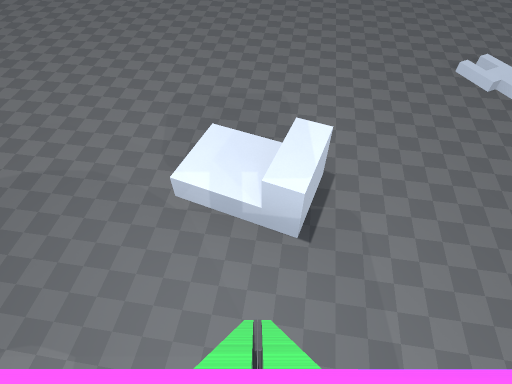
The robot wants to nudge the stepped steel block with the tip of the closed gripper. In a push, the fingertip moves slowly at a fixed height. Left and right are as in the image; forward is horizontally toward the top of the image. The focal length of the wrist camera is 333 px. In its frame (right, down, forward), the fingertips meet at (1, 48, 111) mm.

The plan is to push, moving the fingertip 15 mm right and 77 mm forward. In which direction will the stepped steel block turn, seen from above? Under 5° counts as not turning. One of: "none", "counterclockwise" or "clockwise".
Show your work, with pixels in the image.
The push goes from (257, 335) to (287, 169).
In the image, it goes mostly up.
The center of mass is at (262, 173). Projected to the push's height, it's at (262, 148).
The push's line passes right of the center of mass.
Pushing up, right of the center of mass, turns it counterclockwise.
Answer: counterclockwise

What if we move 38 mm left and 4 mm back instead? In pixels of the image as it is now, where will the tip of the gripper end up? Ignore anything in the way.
(142, 349)

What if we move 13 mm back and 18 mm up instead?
(257, 366)
